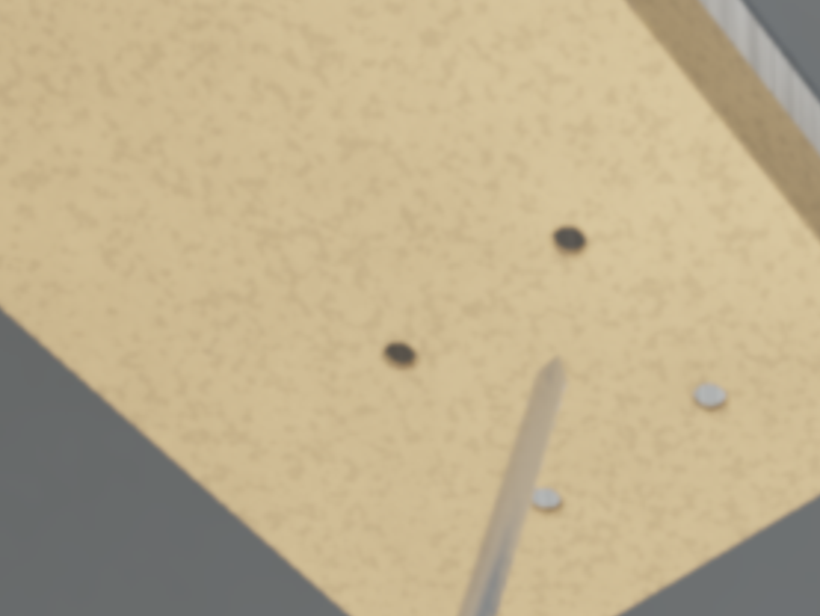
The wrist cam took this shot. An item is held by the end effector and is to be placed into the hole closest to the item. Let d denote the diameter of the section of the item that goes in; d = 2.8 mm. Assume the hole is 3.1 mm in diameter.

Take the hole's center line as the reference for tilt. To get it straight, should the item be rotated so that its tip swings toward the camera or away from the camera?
Toward the camera
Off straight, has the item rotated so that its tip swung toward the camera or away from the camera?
Away from the camera
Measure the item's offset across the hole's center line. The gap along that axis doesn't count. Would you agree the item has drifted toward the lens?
No
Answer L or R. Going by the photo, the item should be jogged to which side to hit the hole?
L
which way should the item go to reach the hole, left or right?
left
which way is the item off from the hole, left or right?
right
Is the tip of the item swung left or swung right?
It's swung right.
